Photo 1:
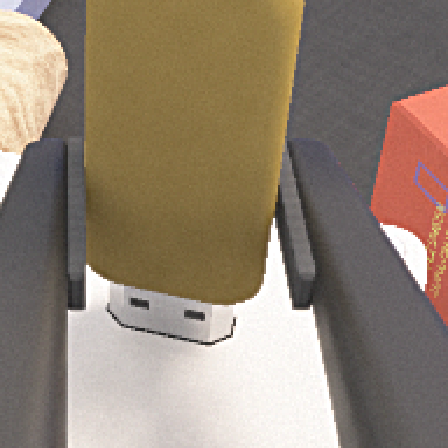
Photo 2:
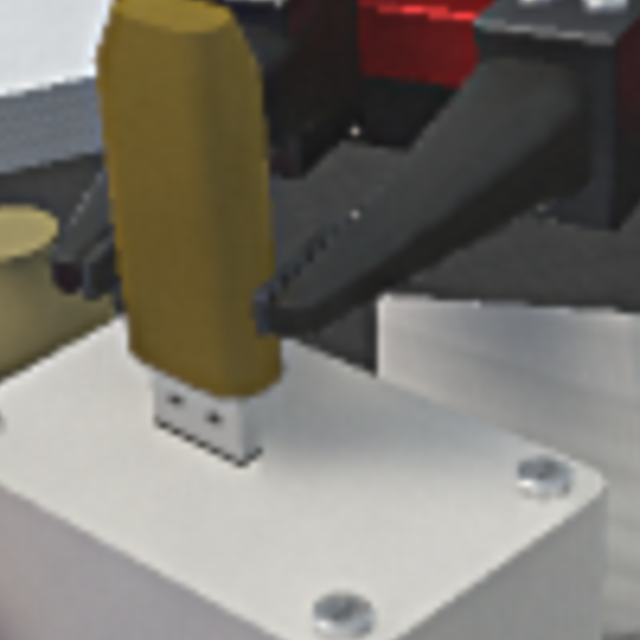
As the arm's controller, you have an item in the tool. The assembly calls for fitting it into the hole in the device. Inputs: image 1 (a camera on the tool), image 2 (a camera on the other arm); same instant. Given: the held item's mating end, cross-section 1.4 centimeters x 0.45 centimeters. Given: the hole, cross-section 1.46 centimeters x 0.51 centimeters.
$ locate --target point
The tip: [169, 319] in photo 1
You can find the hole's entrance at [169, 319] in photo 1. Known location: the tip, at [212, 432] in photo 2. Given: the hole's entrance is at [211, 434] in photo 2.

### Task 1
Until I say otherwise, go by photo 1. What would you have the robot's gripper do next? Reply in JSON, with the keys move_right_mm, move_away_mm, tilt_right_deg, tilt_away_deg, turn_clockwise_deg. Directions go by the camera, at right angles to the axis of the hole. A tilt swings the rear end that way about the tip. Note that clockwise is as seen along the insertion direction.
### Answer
{"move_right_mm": 0.0, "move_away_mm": 0.2, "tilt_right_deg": 0, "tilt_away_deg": 0, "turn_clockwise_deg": 0}
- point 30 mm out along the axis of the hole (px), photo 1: [184, 114]
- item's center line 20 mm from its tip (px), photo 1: [179, 189]
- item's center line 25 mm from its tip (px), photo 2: [192, 235]
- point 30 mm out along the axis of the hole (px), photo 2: [187, 195]
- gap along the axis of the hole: 0.2 mm
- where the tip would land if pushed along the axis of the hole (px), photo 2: [212, 434]
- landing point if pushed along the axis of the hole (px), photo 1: [169, 320]
